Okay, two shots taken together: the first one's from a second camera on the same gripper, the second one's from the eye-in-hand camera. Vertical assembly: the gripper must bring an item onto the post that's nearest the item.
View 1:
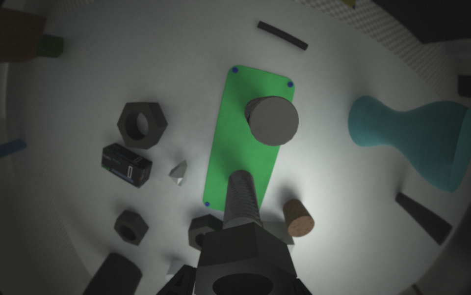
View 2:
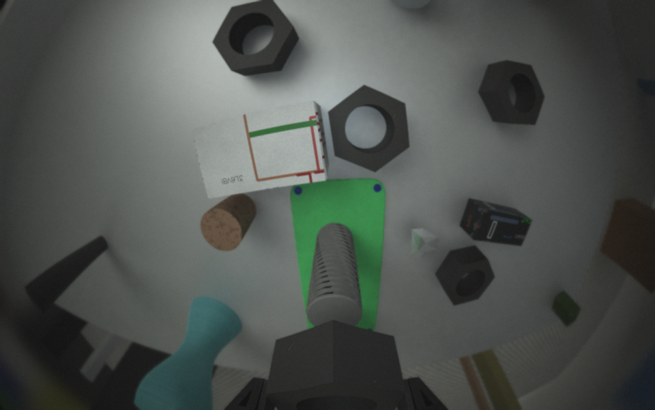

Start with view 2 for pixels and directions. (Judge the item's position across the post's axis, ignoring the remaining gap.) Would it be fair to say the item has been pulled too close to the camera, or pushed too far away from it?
pushed

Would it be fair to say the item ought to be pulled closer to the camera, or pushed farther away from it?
pulled

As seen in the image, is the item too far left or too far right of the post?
Too far right

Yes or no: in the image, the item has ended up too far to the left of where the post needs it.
No

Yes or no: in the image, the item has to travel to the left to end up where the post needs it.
Yes

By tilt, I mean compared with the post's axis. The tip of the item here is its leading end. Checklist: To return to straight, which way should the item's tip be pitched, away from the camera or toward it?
The tip should be pitched 3.0° away from the camera.

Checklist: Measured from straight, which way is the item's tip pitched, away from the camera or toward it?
The tip is pitched 3.0° toward the camera.
